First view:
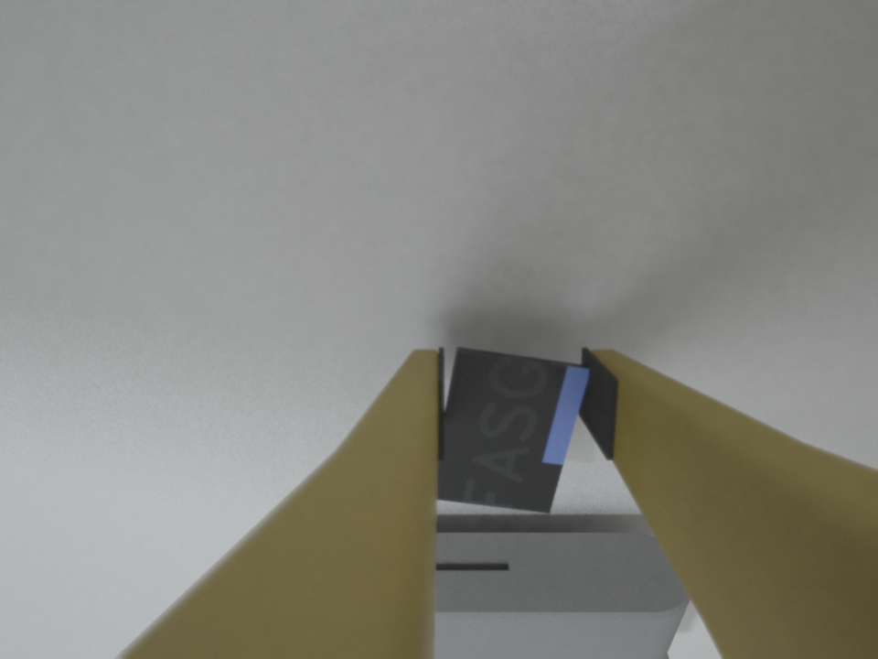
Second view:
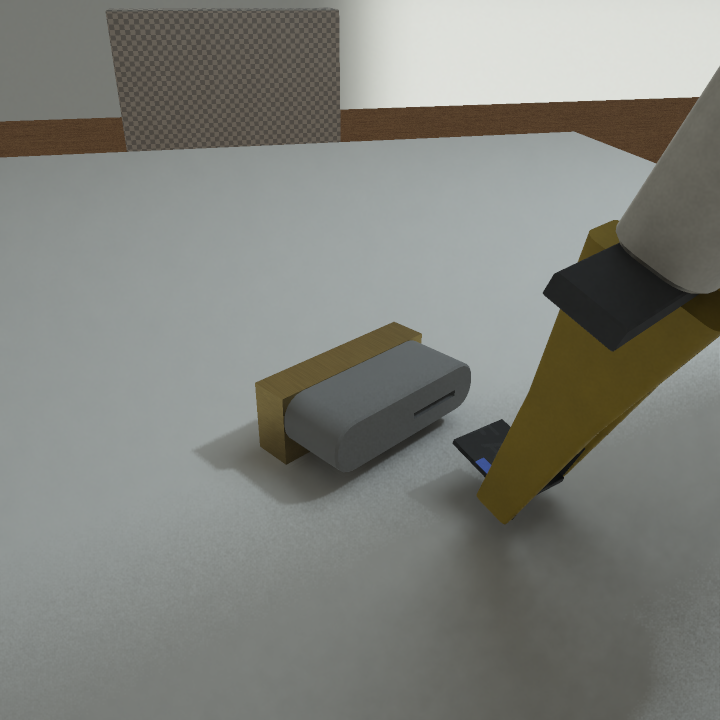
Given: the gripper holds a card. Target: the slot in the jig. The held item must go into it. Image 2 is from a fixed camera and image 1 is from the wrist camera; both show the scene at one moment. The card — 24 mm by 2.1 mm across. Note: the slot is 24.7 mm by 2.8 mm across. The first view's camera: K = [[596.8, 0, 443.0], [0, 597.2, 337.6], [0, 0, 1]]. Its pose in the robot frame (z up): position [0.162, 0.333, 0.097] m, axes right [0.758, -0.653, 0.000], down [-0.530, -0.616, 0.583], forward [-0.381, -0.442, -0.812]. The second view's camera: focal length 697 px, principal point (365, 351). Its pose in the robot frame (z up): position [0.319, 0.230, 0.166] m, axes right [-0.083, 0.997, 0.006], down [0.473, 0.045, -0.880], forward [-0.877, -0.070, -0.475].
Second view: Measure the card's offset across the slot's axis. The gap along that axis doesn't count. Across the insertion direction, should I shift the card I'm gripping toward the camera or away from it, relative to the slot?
I should shift it away from the camera.

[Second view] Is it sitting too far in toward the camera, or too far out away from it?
Too far in toward the camera

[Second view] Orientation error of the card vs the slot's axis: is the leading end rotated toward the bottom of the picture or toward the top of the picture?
Up
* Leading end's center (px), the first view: (489, 503)
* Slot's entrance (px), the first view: (455, 565)
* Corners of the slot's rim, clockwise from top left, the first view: (401, 559), (509, 559), (510, 570), (400, 570)
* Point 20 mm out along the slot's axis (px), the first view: (456, 508)
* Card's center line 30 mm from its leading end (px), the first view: (521, 368)
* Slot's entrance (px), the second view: (434, 404)
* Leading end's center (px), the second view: (477, 430)
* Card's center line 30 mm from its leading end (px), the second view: (535, 488)
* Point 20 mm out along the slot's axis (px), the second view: (475, 424)
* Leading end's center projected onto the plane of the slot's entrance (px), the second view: (424, 403)
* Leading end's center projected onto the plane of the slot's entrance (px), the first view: (484, 578)

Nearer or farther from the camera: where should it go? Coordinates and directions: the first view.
farther

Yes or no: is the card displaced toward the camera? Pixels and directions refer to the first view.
Yes
